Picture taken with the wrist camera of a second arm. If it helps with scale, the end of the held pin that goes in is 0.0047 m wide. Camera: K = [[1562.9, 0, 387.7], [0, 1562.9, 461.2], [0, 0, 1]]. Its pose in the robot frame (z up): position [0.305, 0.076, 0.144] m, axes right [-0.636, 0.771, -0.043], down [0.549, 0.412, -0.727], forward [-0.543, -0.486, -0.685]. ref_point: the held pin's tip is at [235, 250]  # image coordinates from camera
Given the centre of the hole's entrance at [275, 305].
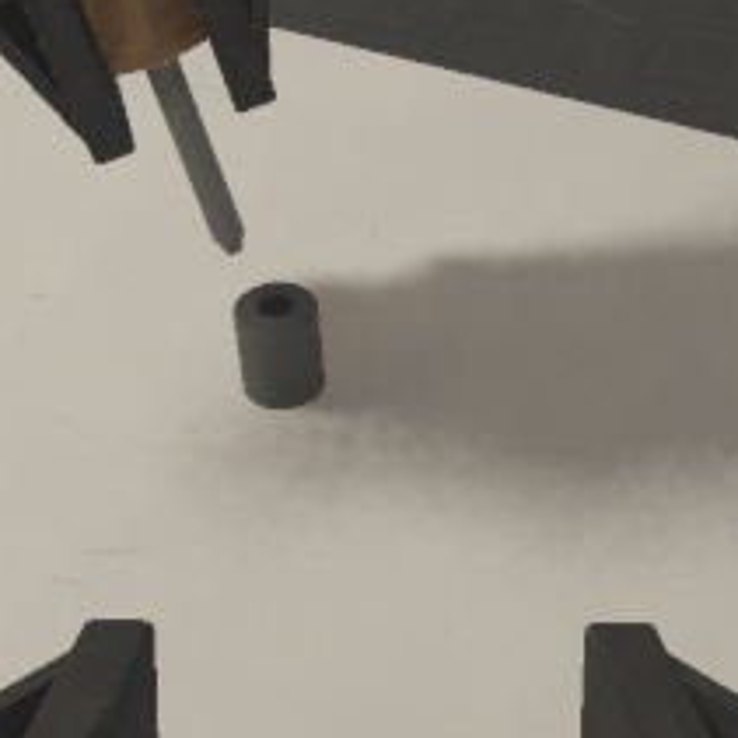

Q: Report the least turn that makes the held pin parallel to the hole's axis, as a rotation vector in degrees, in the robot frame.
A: [-18, -2, 0]

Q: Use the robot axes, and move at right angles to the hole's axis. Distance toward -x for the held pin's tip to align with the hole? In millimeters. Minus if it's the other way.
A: -4.8

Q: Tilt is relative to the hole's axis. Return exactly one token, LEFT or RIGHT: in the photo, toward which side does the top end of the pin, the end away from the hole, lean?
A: LEFT

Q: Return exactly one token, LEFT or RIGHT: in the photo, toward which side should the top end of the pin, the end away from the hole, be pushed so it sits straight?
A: RIGHT

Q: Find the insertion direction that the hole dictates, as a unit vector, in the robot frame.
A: [0.00, 0.00, -1.00]

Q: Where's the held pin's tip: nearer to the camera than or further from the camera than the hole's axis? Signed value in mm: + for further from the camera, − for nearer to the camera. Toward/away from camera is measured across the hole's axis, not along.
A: 12.1

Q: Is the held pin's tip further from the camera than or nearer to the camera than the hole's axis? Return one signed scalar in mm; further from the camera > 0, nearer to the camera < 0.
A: 12.1

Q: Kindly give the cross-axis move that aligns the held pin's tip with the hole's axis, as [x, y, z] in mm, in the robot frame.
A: [4.8, 12.0, 0.0]

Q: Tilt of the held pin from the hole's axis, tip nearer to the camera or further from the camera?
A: Nearer

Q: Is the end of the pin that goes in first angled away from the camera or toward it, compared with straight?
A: toward
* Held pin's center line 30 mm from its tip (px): [156, 52]
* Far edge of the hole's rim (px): [273, 294]
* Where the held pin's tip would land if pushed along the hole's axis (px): [236, 258]
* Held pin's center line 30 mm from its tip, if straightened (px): [209, 59]
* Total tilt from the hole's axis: 18 degrees
